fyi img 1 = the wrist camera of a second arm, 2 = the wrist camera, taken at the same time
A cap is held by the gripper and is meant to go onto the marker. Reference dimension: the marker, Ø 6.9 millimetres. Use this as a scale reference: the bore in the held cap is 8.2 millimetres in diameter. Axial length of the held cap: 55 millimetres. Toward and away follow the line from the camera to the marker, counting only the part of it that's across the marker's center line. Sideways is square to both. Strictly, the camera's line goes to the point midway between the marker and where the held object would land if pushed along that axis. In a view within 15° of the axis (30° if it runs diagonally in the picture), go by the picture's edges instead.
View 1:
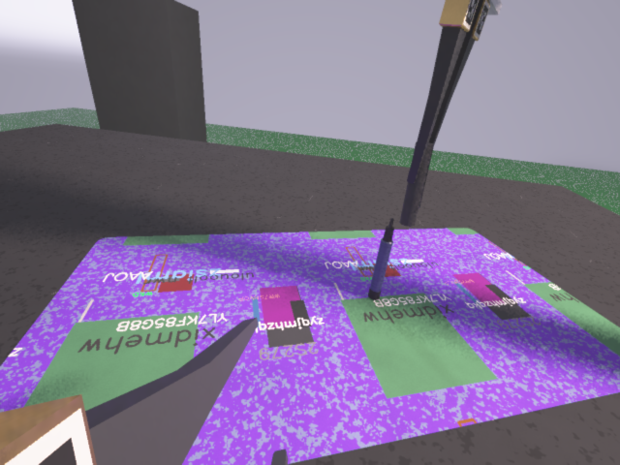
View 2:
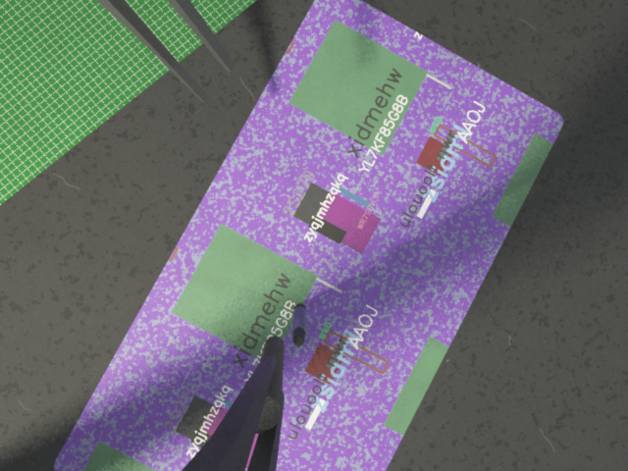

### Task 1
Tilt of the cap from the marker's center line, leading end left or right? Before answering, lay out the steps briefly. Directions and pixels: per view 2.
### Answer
Leading end at (274, 346)
50 mm back along its center line: (265, 404)
If it were straight, that would be at (257, 406)
The difference has a component of 7.1 px right
At about 3.12 px/mm, that's 7.1 / 3.12 = 2.3 mm
Its tail end leans asin(2.3 / 50) = 3° that way, so its leading end points left
Answer: Left
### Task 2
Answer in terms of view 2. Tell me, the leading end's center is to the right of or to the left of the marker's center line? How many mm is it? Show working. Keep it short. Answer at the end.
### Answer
Leading end at (274, 346), marker at (298, 345)
Gap along the axis ≈ 1.1 mm
Pushed straight on, it lands at (274, 345)
Its miss has a component of 23.7 px left
Scale that way ≈ 1.96 px/mm
Offset = 23.7 / 1.96 = 12.1 mm
Answer: Left, 12.1 mm
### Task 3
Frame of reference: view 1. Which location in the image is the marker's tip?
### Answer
(392, 218)
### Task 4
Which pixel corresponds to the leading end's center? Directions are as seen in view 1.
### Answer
(407, 223)
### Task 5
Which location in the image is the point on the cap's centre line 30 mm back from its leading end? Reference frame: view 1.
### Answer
(416, 181)
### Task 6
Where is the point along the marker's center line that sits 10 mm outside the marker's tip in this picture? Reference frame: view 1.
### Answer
(395, 205)
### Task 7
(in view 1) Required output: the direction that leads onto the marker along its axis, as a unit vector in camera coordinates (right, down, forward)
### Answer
[-0.09, 0.88, 0.46]
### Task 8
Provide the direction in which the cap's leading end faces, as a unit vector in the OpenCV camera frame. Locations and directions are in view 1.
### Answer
[-0.05, 0.90, 0.43]
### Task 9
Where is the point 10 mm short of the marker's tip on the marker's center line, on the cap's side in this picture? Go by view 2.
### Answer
(298, 353)
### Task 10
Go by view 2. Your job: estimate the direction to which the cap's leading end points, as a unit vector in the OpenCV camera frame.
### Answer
[-0.09, 0.03, 1.00]
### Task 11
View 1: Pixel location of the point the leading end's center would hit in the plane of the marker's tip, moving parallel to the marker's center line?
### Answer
(406, 225)
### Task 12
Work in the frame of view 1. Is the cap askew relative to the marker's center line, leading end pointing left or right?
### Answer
Right
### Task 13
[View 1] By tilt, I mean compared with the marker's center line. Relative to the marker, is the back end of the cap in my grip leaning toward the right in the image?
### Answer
No
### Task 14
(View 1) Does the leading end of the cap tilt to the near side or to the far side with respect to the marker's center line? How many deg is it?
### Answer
Near side, 1°
